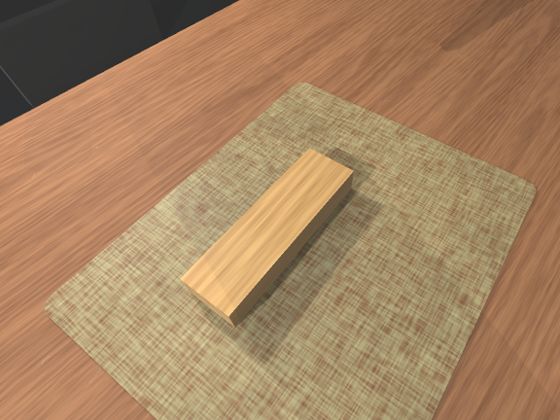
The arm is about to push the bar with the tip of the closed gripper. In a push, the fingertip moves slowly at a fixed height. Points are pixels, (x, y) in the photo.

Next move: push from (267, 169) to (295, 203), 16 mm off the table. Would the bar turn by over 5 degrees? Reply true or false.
true
